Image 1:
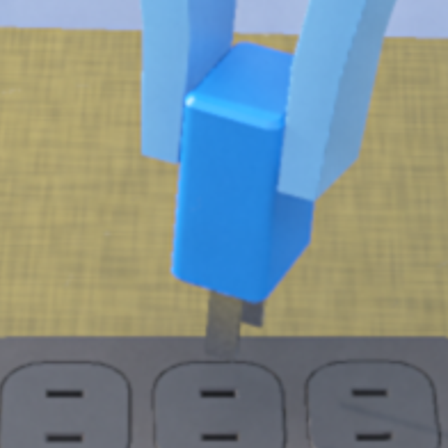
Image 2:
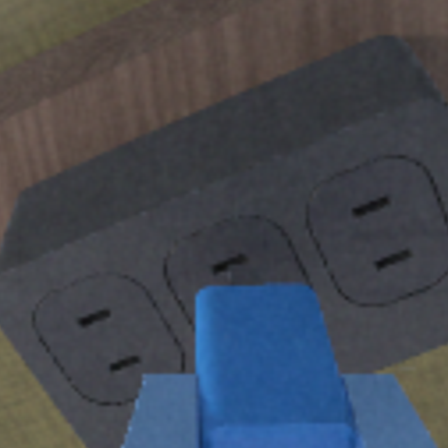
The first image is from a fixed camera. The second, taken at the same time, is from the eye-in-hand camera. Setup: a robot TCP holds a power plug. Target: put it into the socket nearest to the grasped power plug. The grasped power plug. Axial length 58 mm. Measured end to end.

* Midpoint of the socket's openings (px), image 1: (219, 414)
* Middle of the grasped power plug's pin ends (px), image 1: (234, 340)
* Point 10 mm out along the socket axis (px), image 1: (220, 374)
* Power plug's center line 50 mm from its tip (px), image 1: (254, 116)
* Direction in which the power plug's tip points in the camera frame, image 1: [-0.09, 0.84, 0.53]
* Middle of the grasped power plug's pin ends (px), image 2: (246, 299)
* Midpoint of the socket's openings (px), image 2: (242, 290)
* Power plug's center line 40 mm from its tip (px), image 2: (265, 430)
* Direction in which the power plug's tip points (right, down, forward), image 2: [-0.03, -0.44, 0.90]
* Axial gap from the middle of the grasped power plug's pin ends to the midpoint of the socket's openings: 13.3 mm
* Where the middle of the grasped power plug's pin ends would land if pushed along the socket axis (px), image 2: (242, 261)
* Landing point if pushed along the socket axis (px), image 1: (232, 393)
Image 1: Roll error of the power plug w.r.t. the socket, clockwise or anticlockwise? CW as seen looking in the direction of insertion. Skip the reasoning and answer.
Clockwise
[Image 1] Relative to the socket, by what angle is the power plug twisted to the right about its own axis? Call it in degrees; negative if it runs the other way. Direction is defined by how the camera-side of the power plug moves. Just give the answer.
-25
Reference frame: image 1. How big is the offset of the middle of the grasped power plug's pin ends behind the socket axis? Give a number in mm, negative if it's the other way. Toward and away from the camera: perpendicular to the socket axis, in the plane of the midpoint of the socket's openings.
6.2
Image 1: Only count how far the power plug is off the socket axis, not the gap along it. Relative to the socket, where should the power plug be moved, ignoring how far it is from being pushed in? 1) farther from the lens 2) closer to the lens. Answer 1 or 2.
2
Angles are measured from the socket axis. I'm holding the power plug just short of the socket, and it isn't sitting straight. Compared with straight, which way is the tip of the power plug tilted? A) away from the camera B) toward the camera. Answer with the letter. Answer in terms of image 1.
B
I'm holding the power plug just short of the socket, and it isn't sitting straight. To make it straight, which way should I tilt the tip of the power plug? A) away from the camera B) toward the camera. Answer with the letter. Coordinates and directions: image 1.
A
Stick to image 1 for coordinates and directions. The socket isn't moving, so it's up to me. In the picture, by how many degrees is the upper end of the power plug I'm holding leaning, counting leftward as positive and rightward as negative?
-3°
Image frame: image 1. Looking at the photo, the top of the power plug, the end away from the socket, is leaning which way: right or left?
right
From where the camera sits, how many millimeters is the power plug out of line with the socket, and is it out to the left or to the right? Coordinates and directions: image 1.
2.5 mm, to the right
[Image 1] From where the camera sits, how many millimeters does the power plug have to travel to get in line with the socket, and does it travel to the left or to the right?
2.5 mm, to the left
